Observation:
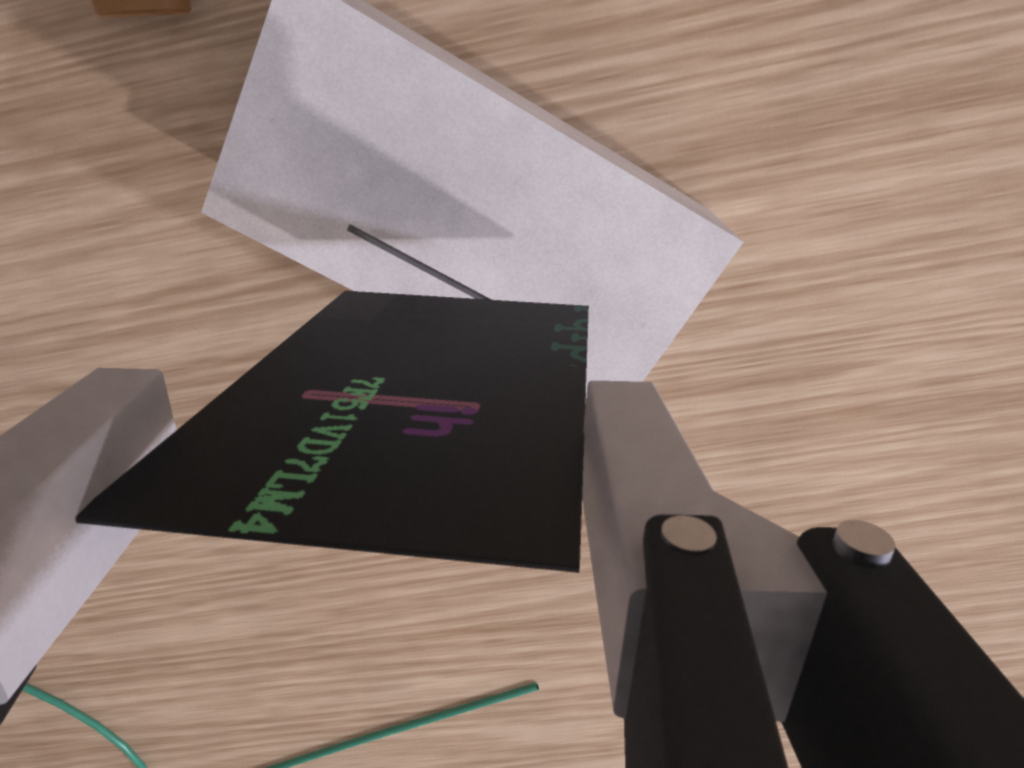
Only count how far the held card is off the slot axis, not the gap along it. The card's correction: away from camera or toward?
Away from the camera.

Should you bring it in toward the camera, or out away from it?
Out away from it

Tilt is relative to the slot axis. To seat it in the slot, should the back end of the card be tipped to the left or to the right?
right

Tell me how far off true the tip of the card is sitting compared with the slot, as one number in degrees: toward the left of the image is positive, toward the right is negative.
-5°

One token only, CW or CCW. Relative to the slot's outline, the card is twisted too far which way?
CCW

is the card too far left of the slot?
no
